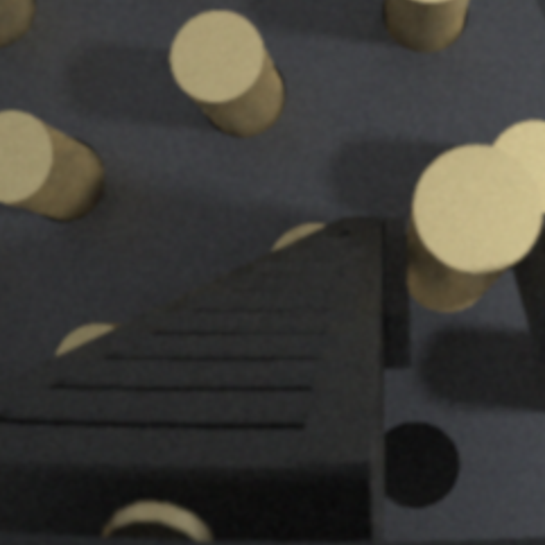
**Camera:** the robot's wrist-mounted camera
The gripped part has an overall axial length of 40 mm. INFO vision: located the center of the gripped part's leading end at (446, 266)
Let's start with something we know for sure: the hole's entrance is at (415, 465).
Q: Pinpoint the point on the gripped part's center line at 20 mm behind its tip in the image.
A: (459, 242)
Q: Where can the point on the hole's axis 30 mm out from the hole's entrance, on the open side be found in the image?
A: (421, 503)
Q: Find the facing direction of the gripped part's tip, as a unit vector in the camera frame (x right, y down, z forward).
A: [-0.01, 0.22, 0.98]
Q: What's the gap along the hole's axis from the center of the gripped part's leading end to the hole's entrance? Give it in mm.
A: Hard to tell from nearly end-on: about 2 to 18 mm. A side view would settle it.
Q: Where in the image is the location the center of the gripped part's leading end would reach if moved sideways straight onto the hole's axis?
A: (418, 481)
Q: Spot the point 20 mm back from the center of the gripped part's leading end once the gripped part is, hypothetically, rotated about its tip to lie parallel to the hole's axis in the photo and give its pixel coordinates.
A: (455, 258)
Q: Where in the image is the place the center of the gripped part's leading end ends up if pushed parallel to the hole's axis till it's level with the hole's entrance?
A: (440, 271)
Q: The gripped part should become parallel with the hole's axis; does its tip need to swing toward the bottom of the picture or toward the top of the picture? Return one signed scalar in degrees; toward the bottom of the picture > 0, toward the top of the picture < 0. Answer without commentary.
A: -5
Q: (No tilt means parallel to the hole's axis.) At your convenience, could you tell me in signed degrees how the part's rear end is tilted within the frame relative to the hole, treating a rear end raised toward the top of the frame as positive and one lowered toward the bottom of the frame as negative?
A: +5°
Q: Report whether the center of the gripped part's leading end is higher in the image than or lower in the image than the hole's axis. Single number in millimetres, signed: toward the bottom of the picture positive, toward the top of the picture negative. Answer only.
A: -27
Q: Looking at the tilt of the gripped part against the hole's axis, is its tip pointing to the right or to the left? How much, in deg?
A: Left, 1°
